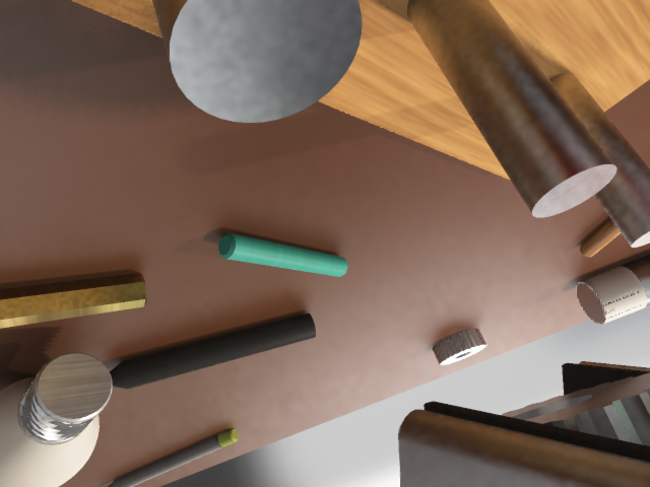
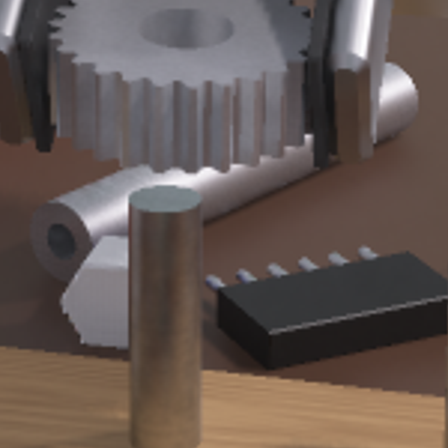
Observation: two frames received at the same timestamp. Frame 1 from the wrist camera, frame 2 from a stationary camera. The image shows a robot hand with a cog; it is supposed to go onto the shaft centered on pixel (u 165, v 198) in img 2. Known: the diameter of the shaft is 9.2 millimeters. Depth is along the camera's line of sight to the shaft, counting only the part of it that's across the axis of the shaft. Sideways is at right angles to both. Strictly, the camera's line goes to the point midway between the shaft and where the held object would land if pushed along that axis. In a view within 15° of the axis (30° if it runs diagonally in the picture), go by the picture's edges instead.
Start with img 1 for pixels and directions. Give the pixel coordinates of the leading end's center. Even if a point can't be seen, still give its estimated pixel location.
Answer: [544, 409]
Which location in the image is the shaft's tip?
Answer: [573, 192]
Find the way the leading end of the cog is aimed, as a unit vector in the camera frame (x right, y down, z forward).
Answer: [-0.29, -0.89, 0.35]
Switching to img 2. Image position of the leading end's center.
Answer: [184, 112]
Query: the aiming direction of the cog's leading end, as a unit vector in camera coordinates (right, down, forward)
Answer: [-0.05, 0.91, 0.42]
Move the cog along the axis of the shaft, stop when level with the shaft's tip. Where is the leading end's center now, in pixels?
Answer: [184, 258]
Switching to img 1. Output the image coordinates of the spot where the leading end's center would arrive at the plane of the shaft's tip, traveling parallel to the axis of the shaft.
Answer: [474, 278]
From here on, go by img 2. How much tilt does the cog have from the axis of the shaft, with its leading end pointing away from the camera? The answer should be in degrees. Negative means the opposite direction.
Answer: +6
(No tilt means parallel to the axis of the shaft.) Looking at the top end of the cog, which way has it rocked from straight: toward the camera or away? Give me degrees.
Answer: Toward the camera, 6°
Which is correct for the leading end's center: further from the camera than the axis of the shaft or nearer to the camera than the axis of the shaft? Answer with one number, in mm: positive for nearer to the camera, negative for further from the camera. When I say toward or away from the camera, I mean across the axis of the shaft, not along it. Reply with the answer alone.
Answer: +19.2
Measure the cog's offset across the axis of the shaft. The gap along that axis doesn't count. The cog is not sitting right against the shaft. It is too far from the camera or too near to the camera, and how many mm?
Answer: Too near to the camera, by 19.2 mm.
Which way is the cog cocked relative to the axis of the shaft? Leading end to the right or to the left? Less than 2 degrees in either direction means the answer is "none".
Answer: none
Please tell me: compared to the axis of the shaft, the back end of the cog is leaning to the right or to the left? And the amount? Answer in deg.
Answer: 1 degree right
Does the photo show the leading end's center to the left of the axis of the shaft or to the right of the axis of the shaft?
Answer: Right
